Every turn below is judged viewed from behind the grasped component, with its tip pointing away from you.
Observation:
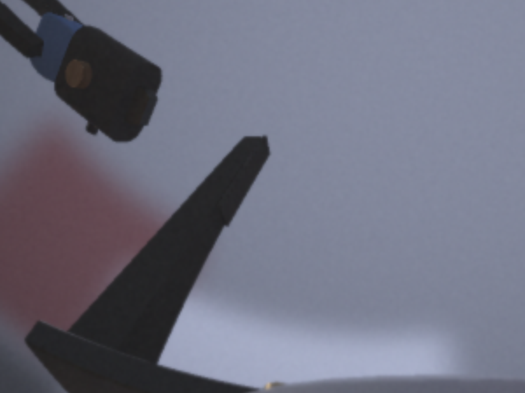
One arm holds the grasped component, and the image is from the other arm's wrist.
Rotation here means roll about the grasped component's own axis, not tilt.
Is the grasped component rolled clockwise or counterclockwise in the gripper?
counterclockwise
